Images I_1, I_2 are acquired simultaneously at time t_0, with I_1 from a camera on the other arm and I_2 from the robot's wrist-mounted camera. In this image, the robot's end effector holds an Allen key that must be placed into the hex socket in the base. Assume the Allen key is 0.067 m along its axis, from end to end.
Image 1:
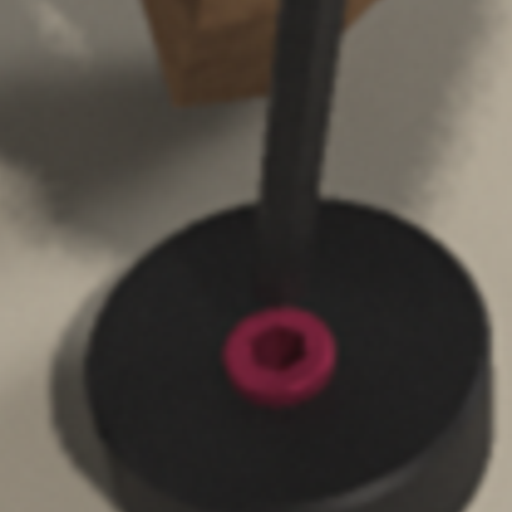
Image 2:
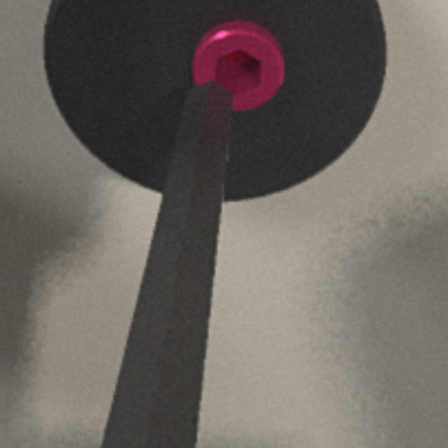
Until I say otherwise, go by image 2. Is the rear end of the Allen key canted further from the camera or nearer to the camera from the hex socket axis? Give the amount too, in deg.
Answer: nearer, 11°

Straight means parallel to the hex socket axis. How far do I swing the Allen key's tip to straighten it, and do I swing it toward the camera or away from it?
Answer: 11°, toward the camera
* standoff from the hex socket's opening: 6.1 mm
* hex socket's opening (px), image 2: (238, 72)
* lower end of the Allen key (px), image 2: (209, 103)

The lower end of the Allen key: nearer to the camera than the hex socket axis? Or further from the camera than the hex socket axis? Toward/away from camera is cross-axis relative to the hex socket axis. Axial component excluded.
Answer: further

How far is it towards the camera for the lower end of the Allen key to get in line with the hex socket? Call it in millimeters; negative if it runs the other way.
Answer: +0.9
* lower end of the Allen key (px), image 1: (276, 289)
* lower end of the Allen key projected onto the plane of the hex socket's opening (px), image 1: (282, 325)
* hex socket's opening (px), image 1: (277, 348)
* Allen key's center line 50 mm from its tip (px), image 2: (156, 413)
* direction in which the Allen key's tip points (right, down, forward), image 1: [-0.14, 0.63, 0.77]
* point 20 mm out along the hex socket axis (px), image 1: (257, 224)
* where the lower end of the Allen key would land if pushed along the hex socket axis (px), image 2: (213, 76)
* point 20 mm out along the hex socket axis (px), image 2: (229, 174)
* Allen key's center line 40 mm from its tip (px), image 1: (309, 26)

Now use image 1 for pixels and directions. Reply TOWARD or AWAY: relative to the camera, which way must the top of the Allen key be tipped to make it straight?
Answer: AWAY
